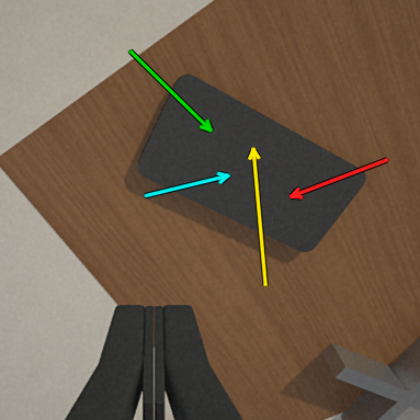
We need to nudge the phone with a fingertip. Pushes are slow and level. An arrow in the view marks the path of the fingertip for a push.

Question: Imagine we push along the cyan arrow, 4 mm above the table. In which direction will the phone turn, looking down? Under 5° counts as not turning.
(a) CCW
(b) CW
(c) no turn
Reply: b
